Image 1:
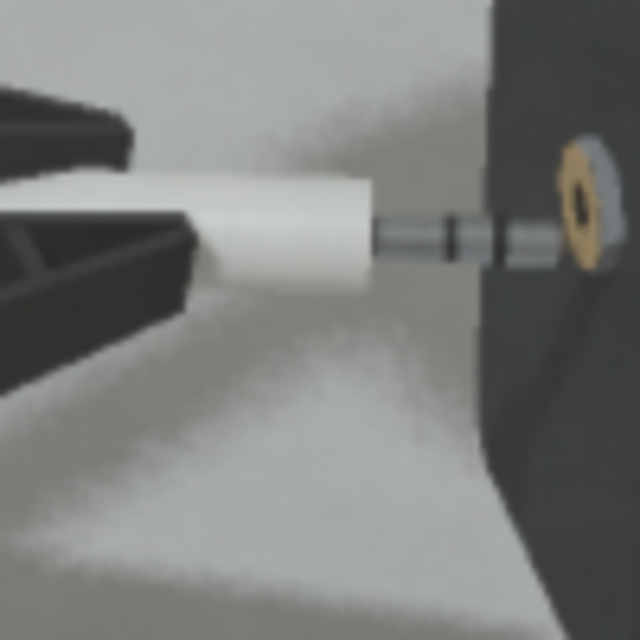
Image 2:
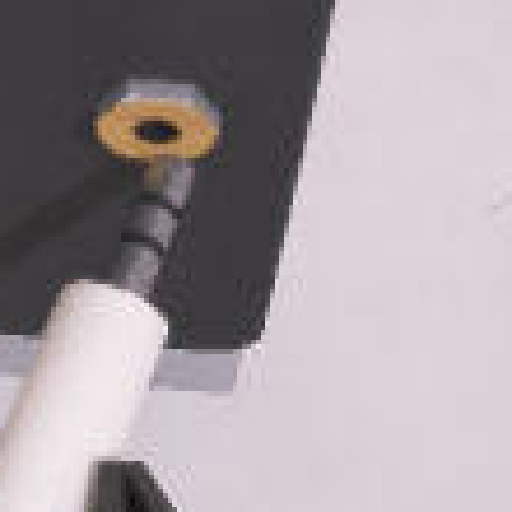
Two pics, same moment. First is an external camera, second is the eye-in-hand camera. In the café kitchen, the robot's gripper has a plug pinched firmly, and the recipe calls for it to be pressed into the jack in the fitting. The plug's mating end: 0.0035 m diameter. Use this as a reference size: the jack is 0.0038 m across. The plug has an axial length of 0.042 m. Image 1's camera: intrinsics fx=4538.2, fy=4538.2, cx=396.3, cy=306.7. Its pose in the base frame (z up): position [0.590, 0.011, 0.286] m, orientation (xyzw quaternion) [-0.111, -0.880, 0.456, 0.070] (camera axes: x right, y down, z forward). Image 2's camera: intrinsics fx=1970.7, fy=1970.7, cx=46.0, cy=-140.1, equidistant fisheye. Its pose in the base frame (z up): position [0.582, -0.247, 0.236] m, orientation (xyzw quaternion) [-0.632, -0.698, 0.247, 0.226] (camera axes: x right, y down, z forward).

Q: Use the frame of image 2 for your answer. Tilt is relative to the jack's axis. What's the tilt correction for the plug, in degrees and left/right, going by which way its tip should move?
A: 15.1° left

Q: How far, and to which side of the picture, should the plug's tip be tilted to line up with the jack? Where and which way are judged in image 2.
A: 15.1° to the left

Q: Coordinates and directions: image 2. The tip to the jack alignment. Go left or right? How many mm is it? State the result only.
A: 2 mm left

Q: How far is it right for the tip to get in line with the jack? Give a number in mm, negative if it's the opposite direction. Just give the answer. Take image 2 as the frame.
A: -2

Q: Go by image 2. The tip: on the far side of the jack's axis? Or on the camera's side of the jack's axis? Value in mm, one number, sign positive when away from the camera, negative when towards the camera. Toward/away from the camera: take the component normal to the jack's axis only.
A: 2

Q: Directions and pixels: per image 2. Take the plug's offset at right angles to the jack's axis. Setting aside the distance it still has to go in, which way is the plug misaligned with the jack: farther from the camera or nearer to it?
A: Farther
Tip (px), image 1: (565, 241)
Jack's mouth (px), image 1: (580, 206)
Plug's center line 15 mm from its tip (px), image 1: (355, 236)
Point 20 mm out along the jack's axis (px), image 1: (310, 242)
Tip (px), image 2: (174, 161)
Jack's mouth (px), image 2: (156, 131)
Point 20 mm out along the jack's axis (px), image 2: (137, 367)
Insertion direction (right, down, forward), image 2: [0.10, -0.77, 0.63]
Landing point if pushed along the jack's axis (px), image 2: (176, 144)
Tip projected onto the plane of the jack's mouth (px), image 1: (585, 239)

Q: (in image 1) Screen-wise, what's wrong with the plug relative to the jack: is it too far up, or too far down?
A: It's too far down on the screen.

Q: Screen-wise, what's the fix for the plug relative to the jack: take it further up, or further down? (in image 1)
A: Take it further up on the screen.
